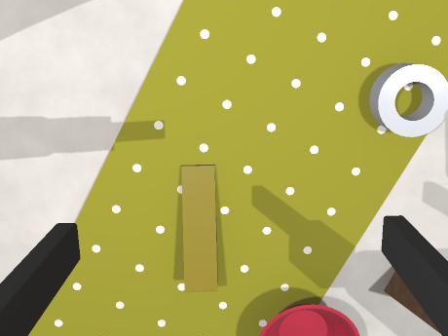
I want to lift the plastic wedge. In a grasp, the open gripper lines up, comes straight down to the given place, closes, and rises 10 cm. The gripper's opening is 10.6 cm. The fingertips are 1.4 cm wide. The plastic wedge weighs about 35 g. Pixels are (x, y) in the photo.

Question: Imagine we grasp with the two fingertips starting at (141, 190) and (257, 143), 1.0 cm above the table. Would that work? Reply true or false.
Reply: false
